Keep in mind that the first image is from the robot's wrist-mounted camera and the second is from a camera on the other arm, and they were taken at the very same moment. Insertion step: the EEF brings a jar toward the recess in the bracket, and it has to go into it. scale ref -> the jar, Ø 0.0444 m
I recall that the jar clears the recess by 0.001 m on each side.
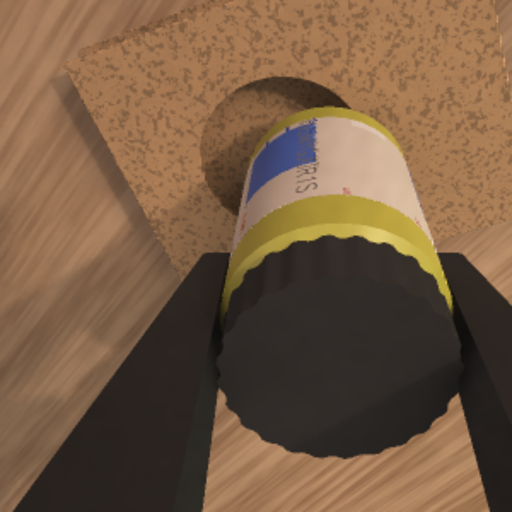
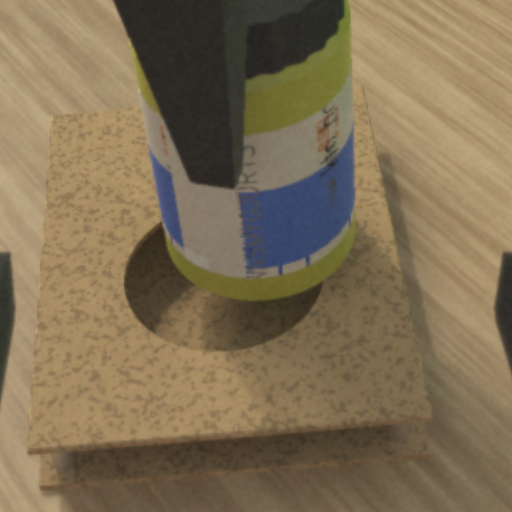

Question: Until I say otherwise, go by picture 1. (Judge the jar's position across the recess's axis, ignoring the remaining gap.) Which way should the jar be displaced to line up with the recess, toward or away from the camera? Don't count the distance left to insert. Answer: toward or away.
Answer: toward

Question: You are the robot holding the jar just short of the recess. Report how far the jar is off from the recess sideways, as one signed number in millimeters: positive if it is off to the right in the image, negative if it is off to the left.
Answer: +11.9 mm
